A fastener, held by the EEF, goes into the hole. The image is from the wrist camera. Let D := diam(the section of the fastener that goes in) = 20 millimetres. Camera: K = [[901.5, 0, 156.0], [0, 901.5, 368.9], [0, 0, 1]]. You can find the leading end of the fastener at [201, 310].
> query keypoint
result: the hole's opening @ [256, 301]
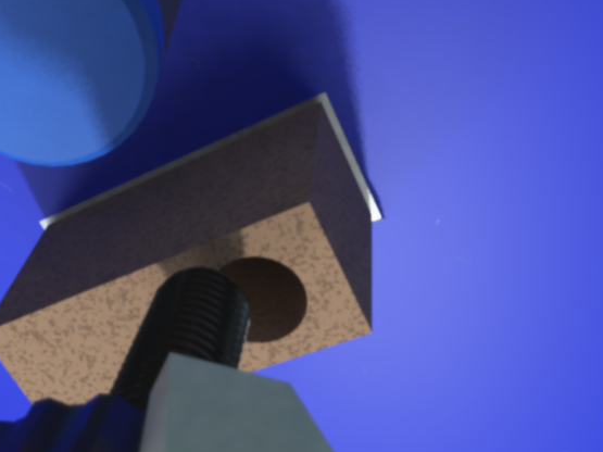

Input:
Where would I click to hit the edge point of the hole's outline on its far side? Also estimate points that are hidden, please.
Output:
[246, 341]
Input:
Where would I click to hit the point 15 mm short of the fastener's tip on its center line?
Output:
[189, 344]
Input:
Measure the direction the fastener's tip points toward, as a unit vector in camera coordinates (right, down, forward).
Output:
[0.19, -0.48, 0.86]
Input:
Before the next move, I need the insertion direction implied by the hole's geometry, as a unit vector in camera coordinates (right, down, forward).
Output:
[0.19, -0.58, 0.79]
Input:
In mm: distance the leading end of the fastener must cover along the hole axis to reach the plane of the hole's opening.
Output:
9.0 mm
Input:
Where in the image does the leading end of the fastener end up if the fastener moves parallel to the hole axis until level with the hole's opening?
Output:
[208, 287]
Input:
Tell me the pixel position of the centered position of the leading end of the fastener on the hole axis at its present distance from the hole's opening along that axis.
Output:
[251, 324]
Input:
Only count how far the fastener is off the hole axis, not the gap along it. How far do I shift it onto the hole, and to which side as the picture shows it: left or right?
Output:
10.4 mm to the right
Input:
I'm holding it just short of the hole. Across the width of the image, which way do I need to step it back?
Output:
To the right.
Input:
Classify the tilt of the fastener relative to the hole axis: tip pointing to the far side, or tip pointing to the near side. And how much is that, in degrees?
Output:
Far side, 7 degrees
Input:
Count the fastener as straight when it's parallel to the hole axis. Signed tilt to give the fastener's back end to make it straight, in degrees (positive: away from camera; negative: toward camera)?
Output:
+7°
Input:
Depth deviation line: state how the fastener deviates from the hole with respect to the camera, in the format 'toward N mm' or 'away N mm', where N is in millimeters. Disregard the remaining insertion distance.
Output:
toward 0.6 mm
